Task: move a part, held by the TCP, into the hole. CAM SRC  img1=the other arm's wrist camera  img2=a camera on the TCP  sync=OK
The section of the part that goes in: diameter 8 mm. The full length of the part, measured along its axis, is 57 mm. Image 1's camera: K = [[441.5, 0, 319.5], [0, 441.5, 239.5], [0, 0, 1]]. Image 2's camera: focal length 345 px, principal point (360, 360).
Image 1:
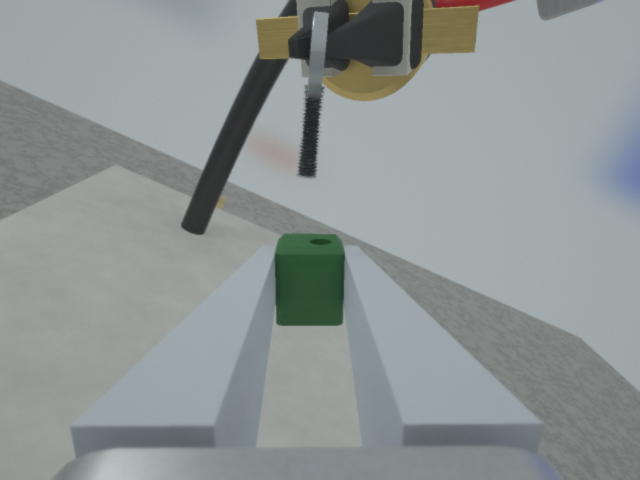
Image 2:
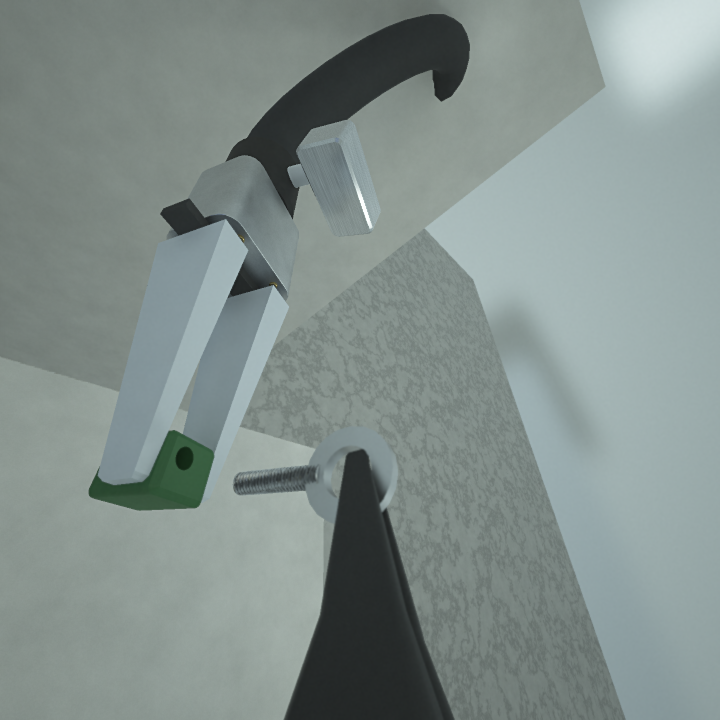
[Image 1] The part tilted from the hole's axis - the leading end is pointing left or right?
left
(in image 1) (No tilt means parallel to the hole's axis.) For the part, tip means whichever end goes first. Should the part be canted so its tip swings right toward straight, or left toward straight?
Right
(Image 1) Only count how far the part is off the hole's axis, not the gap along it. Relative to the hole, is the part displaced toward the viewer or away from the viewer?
Away from the viewer
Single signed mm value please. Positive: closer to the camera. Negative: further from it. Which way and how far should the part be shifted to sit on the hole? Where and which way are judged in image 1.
8.9
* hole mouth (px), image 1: (320, 241)
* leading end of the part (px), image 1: (306, 176)
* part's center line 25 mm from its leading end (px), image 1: (312, 108)
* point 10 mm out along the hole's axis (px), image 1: (320, 215)
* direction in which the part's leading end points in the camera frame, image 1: [-0.10, 0.96, 0.25]
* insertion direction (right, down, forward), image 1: [-0.01, 0.96, 0.26]
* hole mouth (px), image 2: (184, 458)
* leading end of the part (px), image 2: (240, 483)
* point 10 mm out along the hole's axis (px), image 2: (206, 456)
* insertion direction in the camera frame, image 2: [-0.94, 0.16, 0.29]
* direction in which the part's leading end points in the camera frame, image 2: [-0.91, 0.20, 0.36]
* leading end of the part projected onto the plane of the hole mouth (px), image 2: (187, 487)
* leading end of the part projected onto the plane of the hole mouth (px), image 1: (306, 235)
